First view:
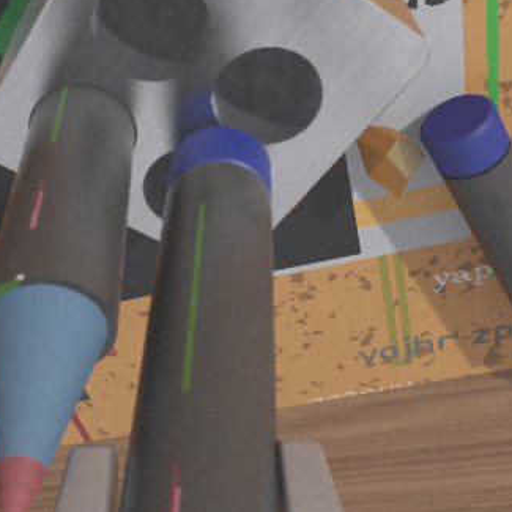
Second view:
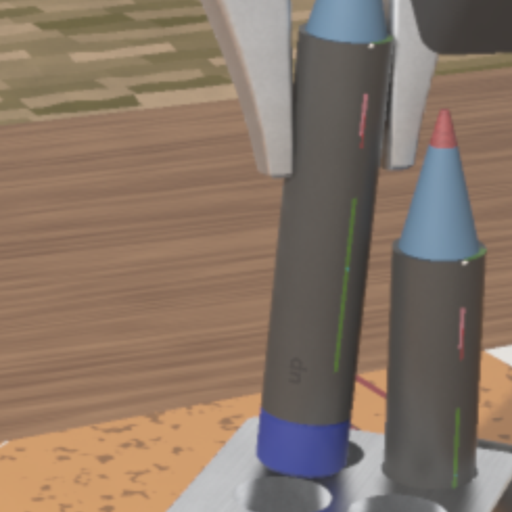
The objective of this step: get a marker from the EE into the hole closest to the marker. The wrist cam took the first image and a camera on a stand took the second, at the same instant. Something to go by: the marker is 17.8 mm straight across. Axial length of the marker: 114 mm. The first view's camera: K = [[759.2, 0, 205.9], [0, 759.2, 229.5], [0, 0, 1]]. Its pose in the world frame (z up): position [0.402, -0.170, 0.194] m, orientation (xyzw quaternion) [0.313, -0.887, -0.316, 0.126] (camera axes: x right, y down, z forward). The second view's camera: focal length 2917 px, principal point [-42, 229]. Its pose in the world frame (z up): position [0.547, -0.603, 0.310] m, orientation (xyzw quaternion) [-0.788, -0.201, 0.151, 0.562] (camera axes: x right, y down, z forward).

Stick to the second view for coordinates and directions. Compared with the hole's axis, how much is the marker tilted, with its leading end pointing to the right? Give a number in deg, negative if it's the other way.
-4
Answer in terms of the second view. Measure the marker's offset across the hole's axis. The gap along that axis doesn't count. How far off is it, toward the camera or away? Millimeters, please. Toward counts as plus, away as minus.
+6.9 mm
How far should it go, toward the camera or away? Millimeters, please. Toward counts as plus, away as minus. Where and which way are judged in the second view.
-6.9 mm
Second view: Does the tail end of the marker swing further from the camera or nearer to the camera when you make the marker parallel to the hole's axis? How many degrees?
nearer, 1°
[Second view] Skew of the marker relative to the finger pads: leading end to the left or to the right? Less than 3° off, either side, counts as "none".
left
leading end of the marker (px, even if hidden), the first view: [221, 166]
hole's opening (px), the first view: [193, 189]
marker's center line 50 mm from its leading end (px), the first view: [206, 391]
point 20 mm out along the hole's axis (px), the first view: [194, 262]
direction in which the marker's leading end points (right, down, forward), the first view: [0.05, -0.64, 0.77]
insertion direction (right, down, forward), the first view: [-0.02, -0.64, 0.77]
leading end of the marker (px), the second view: [300, 462]
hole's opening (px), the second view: [316, 452]
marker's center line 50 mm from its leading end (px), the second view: [326, 218]
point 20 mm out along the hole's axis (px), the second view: [319, 358]
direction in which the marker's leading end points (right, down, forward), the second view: [-0.06, 0.95, 0.31]
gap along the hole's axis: 0.8 mm
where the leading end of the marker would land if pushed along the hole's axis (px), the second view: [300, 465]
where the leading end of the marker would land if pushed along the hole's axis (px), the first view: [220, 163]
